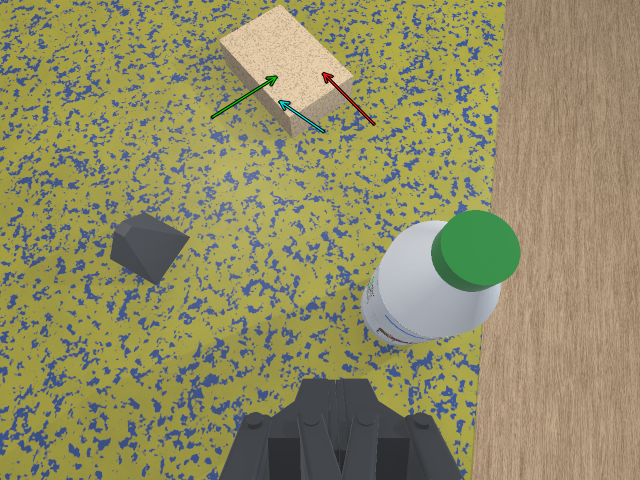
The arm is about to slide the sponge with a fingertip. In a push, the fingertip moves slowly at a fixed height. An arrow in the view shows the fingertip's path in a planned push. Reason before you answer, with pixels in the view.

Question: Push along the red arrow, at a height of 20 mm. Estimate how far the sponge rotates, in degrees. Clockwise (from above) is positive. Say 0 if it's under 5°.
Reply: Center of mass: (286, 70)
Path: (373, 124) to (323, 73)
Looking along the push, its line passes 22 mm right of the center of mass.
Pushing on the right turns it counterclockwise.
Answer: -10
